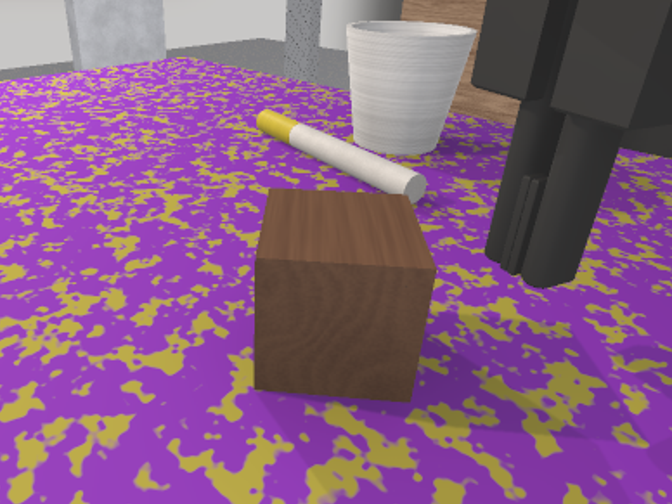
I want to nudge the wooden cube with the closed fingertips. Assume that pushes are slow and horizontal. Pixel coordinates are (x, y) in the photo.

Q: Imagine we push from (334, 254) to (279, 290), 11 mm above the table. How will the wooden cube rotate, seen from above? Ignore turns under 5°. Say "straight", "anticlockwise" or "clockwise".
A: anticlockwise
